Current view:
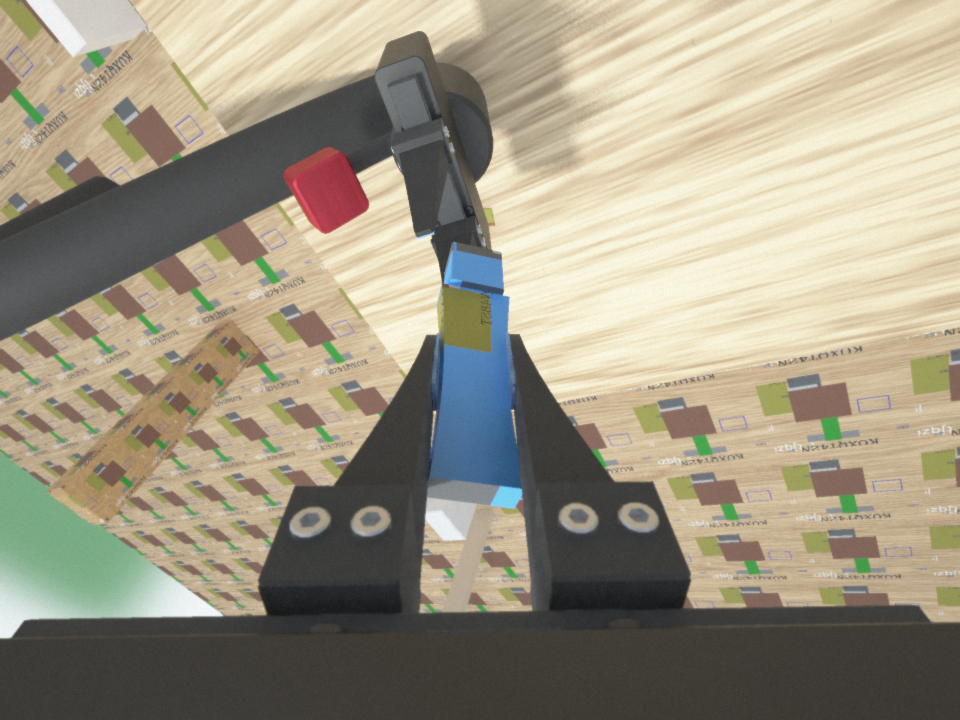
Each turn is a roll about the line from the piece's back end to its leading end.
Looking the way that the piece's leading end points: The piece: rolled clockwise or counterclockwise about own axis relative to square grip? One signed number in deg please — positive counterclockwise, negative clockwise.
-14

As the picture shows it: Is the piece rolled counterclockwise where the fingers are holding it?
No

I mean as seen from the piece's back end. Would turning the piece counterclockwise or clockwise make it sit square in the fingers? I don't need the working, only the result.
Counterclockwise
